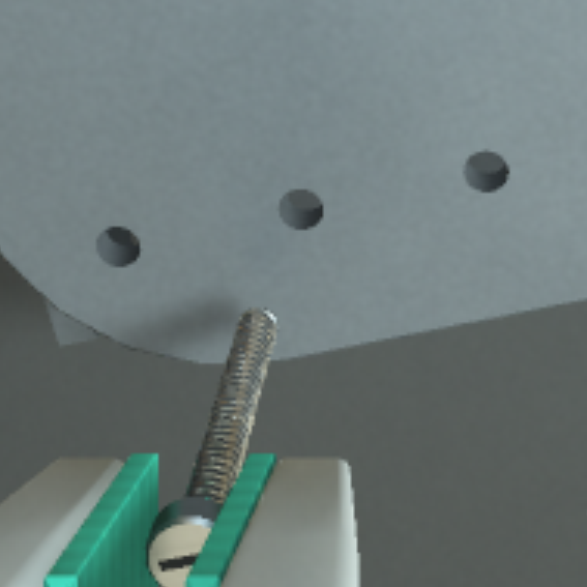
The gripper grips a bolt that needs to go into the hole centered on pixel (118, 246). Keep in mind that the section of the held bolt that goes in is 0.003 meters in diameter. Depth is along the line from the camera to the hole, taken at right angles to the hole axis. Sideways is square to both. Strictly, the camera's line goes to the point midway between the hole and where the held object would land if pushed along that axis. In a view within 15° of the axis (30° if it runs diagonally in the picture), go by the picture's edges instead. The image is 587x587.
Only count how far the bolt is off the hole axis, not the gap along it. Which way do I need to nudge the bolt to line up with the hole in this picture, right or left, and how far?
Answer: Left, 11.7 mm
